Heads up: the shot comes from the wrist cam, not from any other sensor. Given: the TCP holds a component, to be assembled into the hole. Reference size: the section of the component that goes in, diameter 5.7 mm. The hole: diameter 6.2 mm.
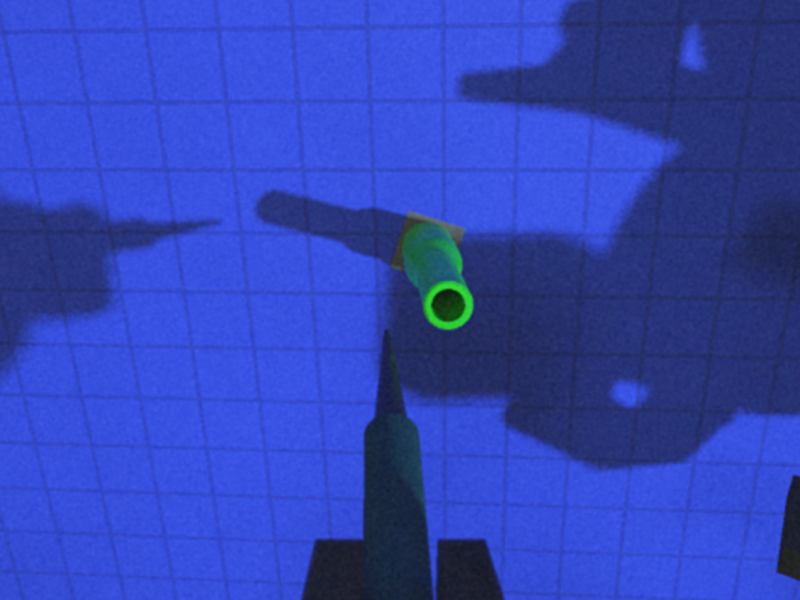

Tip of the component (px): (386, 331)
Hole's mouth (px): (448, 305)
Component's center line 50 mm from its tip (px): (393, 494)
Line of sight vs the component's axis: 26°
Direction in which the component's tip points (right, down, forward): [-0.01, -0.43, 0.90]
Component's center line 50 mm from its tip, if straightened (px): (392, 417)
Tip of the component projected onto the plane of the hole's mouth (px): (386, 329)
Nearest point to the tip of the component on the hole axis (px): (449, 307)
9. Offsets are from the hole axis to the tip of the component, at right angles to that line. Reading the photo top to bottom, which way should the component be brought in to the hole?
Toward the top
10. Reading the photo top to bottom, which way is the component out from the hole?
Toward the bottom
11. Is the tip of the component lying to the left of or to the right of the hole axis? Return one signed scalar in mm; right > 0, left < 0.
-11.2
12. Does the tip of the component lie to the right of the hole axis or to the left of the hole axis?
Left
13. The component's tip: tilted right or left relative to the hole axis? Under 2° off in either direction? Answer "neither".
neither
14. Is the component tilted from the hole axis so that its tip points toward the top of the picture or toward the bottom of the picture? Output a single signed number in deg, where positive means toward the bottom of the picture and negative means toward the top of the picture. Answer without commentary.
-13
